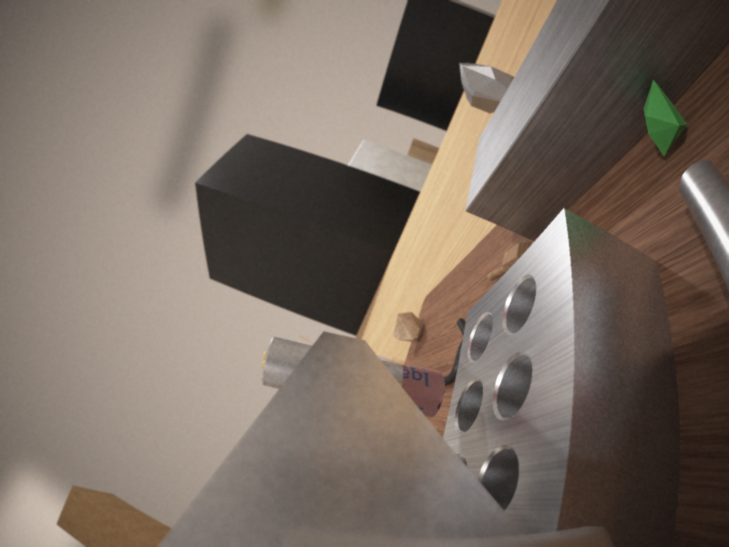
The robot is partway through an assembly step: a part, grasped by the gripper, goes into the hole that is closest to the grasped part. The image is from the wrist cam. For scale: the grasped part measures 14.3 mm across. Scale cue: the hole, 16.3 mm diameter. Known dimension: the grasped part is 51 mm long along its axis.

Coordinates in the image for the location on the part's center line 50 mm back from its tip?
(267, 360)
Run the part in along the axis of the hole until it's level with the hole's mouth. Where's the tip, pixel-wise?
(467, 403)
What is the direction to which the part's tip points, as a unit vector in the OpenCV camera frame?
[0.97, 0.23, 0.09]
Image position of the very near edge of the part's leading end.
(444, 396)
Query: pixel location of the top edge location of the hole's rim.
(476, 380)
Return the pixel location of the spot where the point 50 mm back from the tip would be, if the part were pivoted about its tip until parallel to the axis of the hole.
(275, 337)
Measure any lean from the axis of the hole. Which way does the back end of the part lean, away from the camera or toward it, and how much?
Toward the camera, 3 degrees.
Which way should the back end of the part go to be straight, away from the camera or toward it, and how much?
Away from the camera, 3 degrees.
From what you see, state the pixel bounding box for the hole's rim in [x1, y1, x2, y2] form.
[455, 380, 481, 431]
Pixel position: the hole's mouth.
(468, 405)
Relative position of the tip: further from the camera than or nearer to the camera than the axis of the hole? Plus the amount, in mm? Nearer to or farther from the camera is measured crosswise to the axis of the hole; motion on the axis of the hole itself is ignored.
Further, 0.7 mm
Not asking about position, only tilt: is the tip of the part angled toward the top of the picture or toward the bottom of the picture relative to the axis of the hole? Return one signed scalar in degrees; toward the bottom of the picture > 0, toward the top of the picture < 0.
-8
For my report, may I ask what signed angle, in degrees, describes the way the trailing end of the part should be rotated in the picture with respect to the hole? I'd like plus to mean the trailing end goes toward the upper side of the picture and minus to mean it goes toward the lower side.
+8°
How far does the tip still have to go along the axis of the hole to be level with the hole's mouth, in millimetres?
10.9 mm
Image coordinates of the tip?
(435, 394)
